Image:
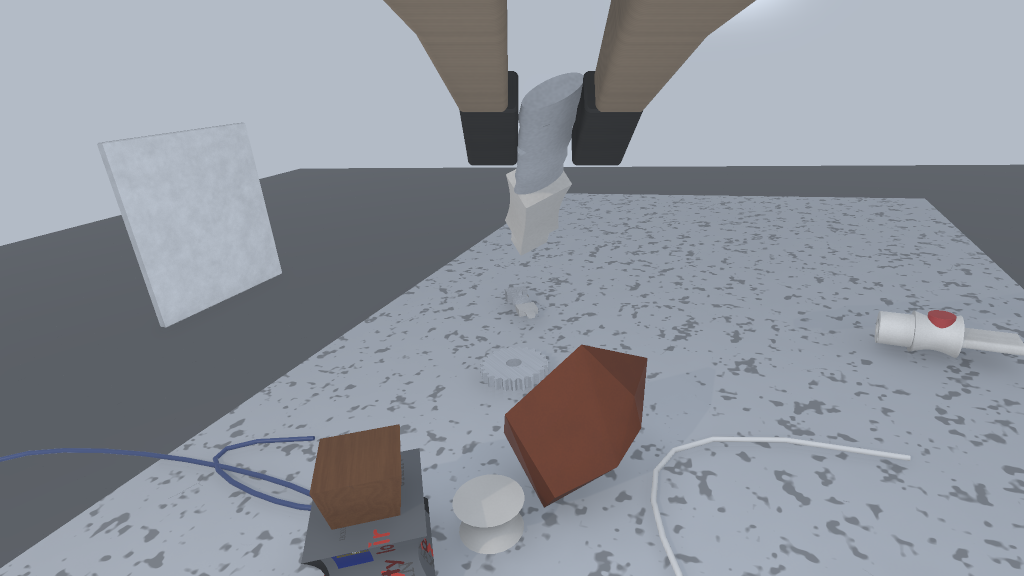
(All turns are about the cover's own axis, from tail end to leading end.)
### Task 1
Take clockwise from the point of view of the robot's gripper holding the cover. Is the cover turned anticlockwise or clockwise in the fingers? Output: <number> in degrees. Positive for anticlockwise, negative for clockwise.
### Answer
29.3

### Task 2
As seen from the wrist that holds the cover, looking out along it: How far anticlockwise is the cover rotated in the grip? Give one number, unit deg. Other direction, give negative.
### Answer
29.3

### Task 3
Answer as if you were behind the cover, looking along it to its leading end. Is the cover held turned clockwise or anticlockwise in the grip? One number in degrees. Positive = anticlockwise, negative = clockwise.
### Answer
29.3

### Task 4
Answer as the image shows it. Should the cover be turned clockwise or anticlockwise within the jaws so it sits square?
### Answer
Clockwise
